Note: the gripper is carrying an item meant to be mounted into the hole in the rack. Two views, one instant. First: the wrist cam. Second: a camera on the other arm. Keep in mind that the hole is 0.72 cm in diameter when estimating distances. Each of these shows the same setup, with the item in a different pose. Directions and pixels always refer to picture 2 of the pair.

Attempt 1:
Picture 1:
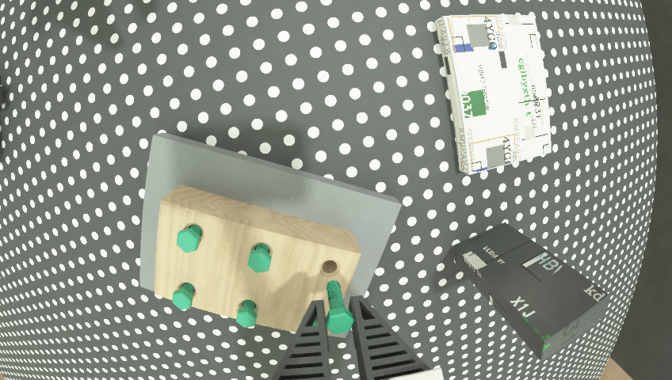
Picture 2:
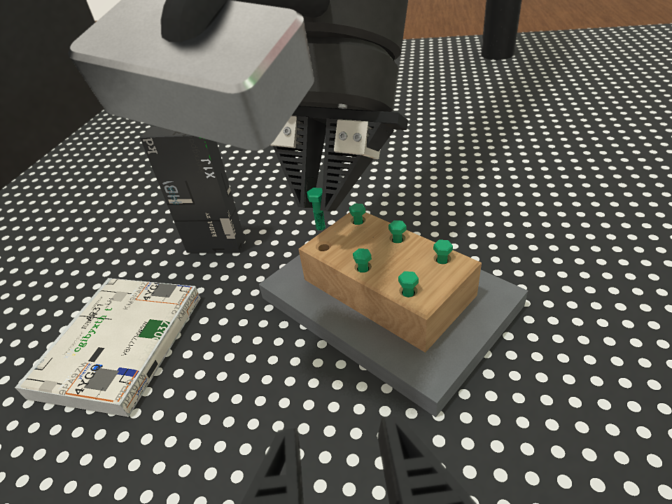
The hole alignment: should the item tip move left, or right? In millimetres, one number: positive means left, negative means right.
0.0

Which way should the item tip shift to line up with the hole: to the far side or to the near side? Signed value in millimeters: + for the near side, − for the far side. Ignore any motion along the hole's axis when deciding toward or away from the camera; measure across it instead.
0.1

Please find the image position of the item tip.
(320, 227)

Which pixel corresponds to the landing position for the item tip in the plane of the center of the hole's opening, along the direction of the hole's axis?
(323, 246)

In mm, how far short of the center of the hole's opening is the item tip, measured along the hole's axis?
14.4 mm

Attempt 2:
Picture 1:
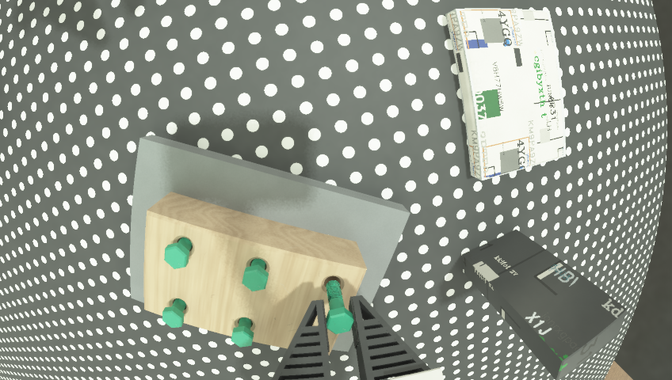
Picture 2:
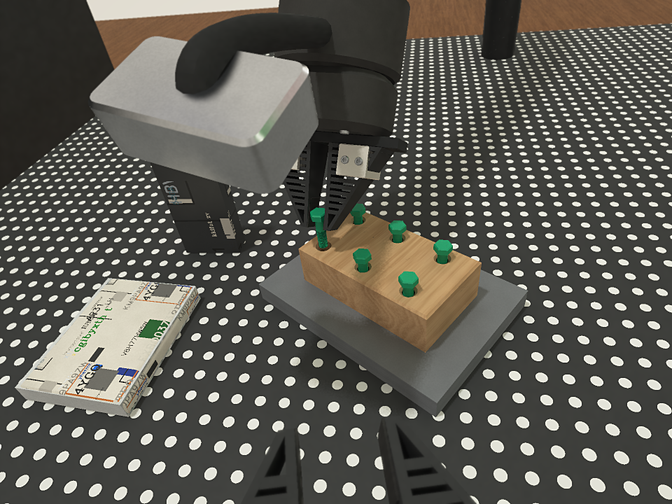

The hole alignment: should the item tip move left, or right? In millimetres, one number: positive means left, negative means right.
0.0

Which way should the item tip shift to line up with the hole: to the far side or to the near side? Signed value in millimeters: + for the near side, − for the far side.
0.0

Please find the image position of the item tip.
(323, 245)

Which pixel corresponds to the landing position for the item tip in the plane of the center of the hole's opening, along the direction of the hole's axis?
(323, 246)

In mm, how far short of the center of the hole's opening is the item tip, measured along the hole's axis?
0.5 mm

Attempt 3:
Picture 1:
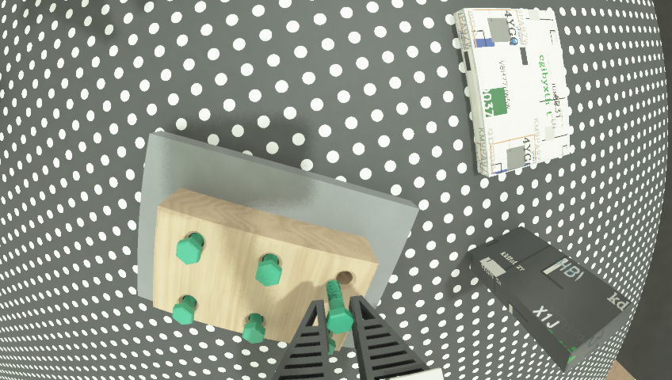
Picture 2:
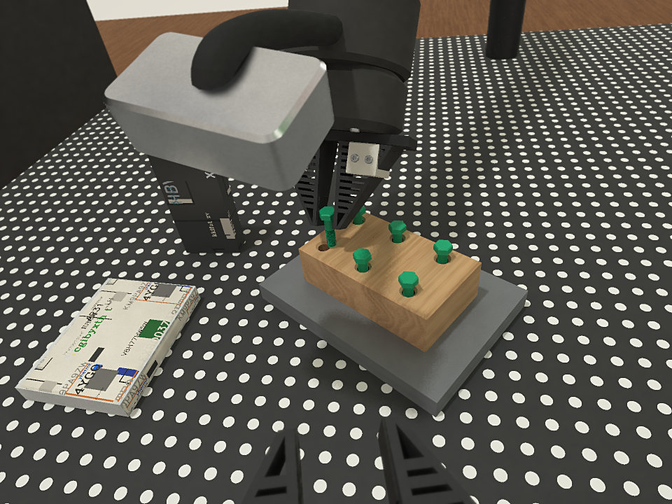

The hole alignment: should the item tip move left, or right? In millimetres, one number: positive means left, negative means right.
5.4

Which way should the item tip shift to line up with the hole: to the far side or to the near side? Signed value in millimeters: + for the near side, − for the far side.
-1.4

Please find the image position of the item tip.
(331, 244)

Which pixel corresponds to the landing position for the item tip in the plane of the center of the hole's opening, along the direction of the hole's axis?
(332, 246)

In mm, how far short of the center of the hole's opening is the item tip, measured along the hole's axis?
1.5 mm

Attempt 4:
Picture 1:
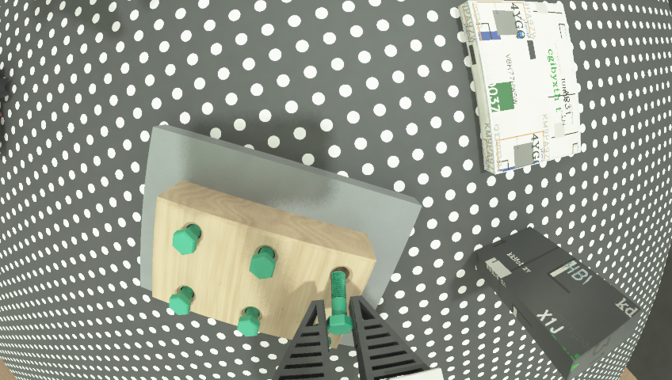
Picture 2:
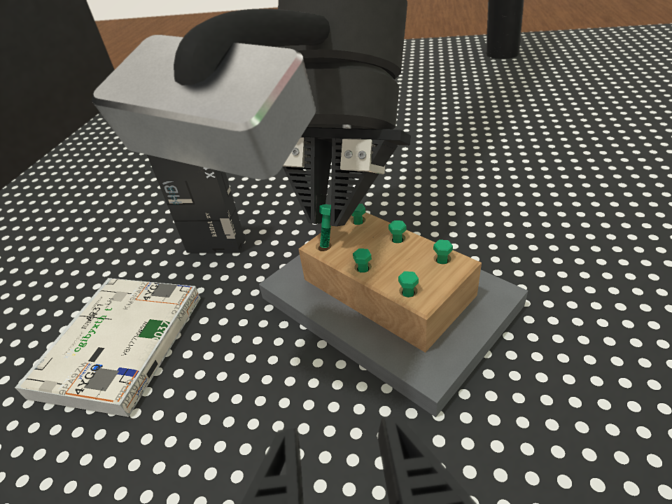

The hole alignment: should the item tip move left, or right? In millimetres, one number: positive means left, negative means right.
0.6

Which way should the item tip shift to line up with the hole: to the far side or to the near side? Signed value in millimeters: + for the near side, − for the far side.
-1.7

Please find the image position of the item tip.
(324, 246)

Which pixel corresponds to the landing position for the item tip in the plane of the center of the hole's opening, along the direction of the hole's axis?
(324, 247)

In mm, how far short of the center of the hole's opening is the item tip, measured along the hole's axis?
1.2 mm

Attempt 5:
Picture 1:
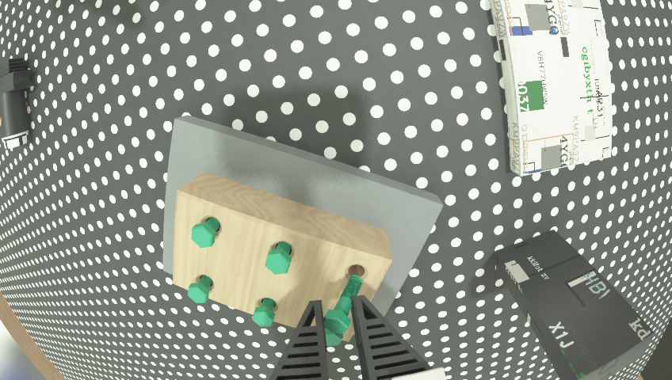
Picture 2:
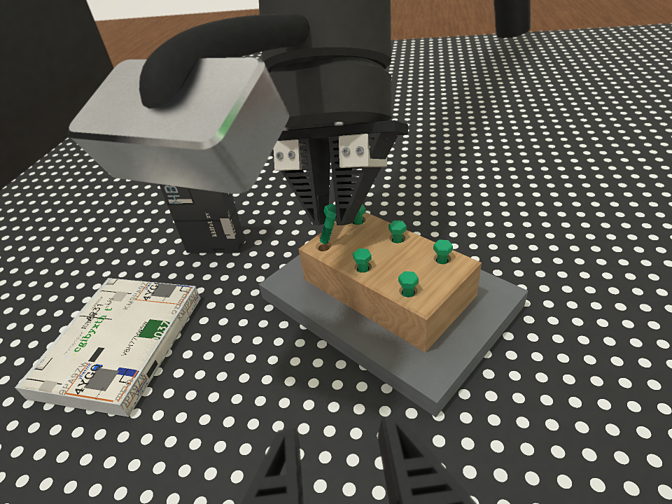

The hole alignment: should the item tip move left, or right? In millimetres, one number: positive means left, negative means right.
0.8

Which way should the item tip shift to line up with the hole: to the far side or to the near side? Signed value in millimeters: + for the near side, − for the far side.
1.3

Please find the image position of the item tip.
(324, 241)

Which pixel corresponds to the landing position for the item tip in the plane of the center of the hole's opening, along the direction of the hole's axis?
(324, 244)

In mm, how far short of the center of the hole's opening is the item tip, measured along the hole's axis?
2.7 mm

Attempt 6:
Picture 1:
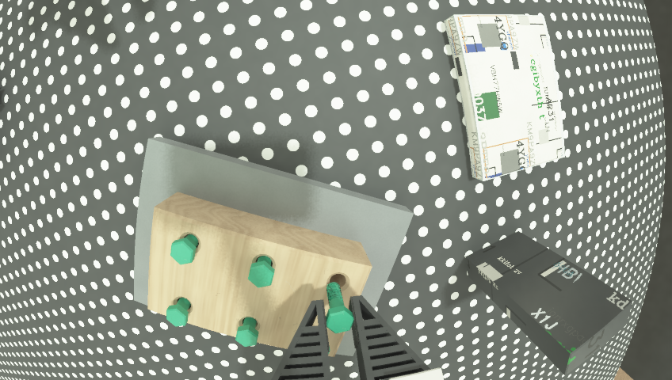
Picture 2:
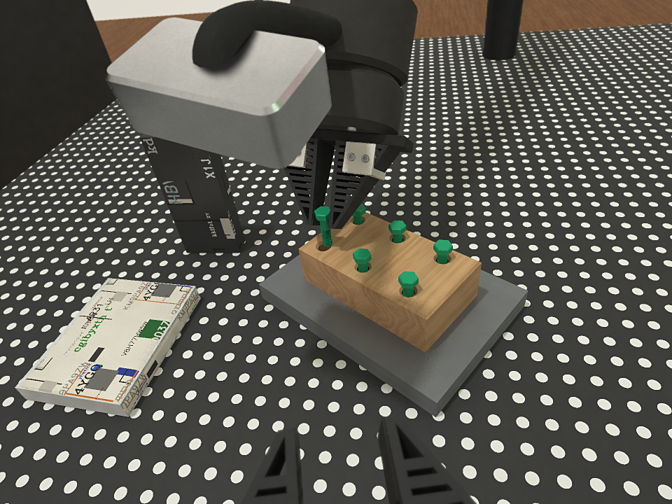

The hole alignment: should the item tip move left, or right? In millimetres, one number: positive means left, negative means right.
2.9

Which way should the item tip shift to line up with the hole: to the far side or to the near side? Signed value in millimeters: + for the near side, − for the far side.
0.4

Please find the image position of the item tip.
(327, 243)

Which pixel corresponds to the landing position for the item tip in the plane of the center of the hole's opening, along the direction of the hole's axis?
(328, 245)

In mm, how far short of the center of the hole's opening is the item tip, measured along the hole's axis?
1.0 mm
